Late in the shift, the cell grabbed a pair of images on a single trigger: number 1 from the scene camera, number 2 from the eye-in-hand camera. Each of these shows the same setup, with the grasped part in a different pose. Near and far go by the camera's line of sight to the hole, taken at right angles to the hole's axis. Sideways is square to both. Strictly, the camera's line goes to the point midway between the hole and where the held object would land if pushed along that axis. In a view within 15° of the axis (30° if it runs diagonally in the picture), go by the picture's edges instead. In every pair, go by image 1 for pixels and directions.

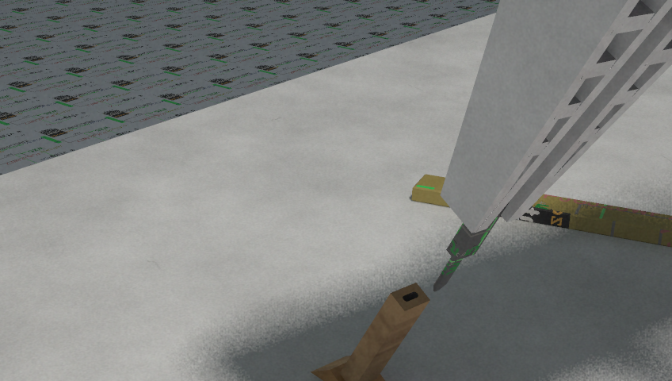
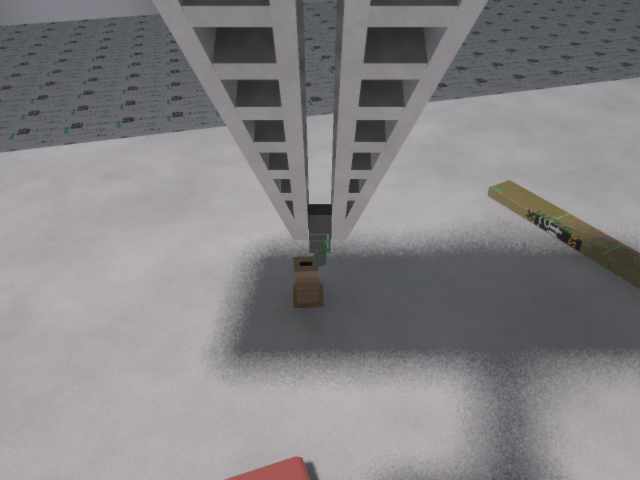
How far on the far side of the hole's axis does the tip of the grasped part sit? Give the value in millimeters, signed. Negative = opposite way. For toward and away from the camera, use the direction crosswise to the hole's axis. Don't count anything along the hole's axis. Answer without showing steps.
3.4

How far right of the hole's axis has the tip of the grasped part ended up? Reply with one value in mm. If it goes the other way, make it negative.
4.2

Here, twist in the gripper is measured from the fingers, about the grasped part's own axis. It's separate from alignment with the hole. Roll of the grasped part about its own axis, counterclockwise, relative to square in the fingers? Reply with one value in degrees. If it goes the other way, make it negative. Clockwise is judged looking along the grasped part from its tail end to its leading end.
0.0

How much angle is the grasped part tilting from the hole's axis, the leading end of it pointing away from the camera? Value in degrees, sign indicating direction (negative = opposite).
-0.8
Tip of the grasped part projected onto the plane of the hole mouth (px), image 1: [430, 298]
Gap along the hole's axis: 3.3 mm

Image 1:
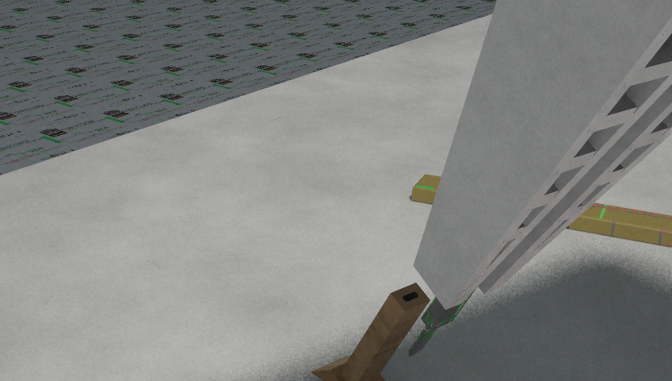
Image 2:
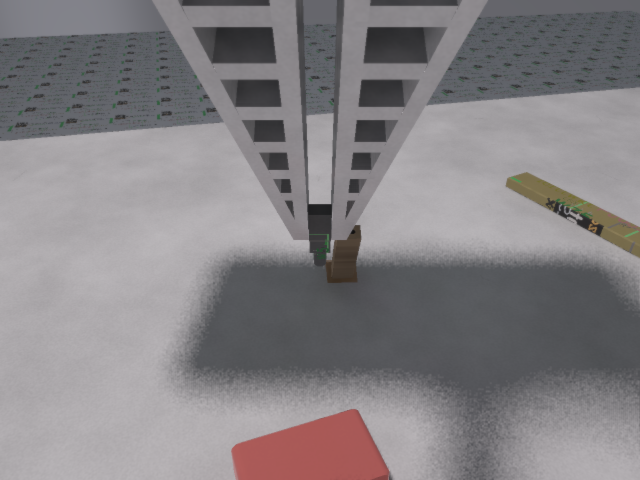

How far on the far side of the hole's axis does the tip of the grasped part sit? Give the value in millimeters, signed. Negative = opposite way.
-15.3

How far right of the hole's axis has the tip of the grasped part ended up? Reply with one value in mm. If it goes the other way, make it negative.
7.7

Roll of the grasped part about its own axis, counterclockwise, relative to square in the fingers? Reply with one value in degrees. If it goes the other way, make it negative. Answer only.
0.0

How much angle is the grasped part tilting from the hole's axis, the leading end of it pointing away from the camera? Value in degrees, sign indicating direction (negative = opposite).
2.1
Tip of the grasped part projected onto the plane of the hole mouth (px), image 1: [411, 355]
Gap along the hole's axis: 0.2 mm

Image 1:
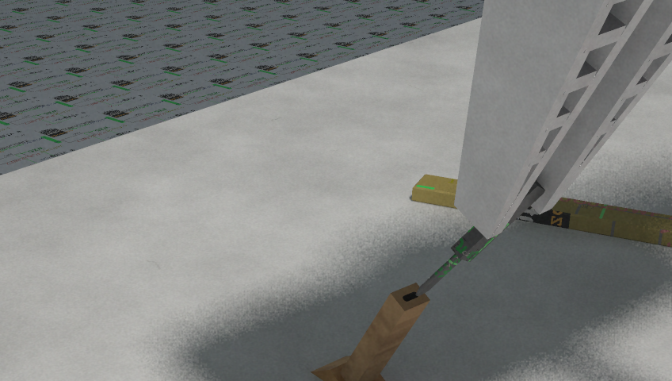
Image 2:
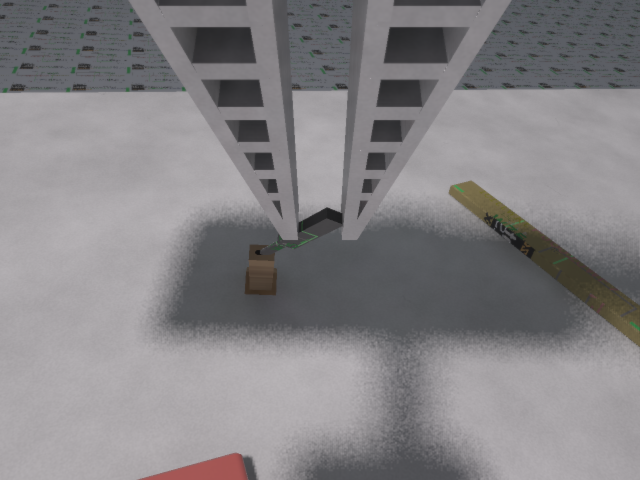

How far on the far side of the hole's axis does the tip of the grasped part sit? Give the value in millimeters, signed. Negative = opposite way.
-0.5

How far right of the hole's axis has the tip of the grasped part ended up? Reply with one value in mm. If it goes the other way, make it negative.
1.1

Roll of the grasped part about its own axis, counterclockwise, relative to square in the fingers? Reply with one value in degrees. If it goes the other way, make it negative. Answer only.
-2.2

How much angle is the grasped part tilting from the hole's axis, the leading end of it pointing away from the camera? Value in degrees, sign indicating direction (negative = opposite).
-29.1
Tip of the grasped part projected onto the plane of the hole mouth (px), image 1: [413, 300]
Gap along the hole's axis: 2.1 mm
